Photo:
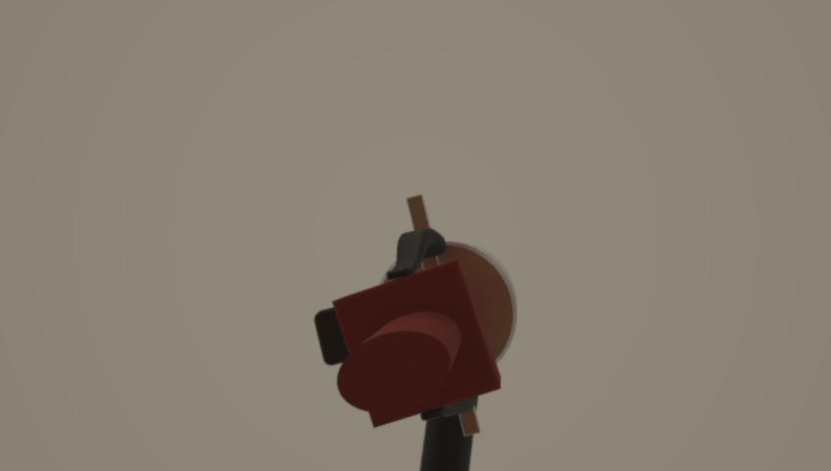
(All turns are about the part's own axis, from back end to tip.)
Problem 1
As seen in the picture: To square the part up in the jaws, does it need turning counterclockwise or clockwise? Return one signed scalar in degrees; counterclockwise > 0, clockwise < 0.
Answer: -5
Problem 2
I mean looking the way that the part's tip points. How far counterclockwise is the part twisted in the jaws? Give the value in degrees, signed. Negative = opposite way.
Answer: -5
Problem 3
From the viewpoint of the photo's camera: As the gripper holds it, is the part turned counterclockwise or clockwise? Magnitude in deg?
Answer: 5° counterclockwise
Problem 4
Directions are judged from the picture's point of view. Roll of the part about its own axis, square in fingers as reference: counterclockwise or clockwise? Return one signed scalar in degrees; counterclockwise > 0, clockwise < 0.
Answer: 5
